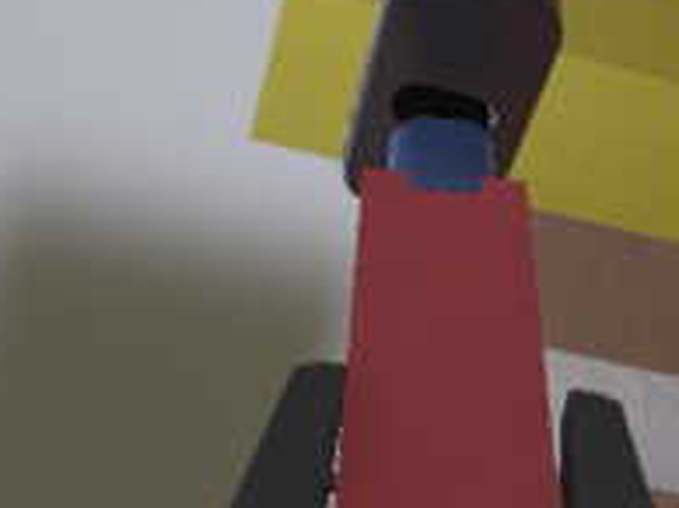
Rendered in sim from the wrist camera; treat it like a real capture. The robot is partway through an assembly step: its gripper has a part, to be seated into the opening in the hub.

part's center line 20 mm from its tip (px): (442, 249)

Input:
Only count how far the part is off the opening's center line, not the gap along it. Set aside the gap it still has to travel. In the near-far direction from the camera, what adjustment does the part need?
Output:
Move it farther from the camera.

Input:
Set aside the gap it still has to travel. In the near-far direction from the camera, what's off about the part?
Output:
It's too near the camera.
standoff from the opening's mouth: 7.3 mm
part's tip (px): (441, 137)
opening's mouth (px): (442, 112)
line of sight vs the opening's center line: 39 deg

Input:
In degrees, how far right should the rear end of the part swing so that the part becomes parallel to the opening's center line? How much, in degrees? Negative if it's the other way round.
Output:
-4

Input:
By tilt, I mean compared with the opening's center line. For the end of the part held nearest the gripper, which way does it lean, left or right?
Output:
right
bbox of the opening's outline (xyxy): [391, 84, 492, 139]
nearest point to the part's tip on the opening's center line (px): (438, 149)

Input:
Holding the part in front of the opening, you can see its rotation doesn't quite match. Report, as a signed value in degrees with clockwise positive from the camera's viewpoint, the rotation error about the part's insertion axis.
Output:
-9 degrees

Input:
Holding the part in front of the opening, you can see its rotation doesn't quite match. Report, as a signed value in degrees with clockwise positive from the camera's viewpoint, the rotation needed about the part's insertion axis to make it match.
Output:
+9 degrees

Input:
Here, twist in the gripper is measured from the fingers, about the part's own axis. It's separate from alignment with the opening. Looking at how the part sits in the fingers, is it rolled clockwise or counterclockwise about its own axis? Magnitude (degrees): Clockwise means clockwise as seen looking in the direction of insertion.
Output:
0 deg
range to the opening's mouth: 14.4 cm
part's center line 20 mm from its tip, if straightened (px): (430, 255)

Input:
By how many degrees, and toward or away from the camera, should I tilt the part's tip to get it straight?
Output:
3 degrees, toward the camera.
